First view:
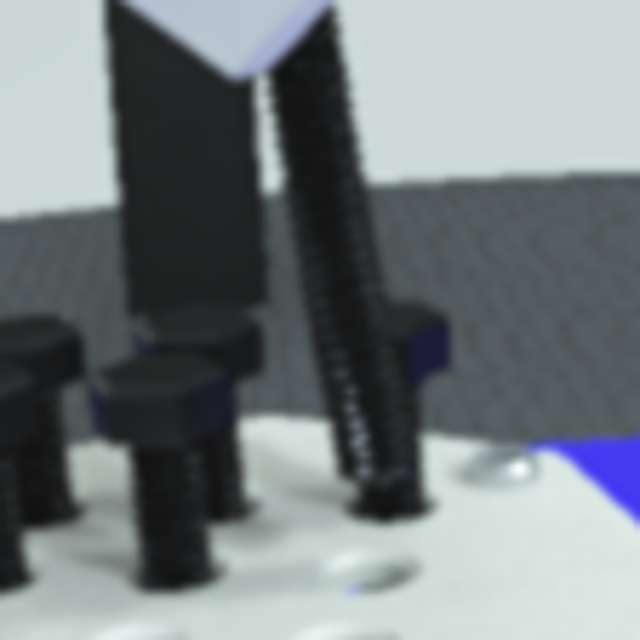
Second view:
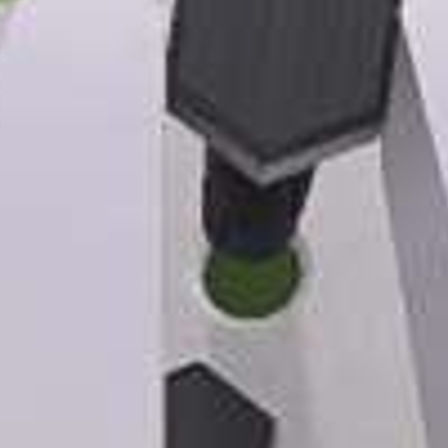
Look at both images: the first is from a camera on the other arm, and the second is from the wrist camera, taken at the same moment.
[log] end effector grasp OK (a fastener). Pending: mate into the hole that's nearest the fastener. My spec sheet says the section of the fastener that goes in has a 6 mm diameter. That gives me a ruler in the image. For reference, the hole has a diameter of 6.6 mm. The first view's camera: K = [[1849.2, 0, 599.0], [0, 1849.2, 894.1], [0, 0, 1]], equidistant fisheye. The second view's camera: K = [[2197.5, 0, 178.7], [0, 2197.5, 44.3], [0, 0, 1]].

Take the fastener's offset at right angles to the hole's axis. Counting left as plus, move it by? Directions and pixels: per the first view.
0.9 mm
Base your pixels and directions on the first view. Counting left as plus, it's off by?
-0.9 mm
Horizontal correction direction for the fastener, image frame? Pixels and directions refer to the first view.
left
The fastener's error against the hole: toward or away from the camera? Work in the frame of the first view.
Toward
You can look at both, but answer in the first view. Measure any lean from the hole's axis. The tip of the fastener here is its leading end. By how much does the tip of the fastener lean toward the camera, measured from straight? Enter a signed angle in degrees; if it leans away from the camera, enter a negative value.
-7°
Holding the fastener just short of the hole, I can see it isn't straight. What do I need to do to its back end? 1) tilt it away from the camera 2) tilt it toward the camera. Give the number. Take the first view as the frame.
1
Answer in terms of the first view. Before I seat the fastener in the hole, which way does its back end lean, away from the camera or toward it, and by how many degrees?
Toward the camera, by 7 degrees.
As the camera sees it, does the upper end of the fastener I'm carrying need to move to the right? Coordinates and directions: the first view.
Yes
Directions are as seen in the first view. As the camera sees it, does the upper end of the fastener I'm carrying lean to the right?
No
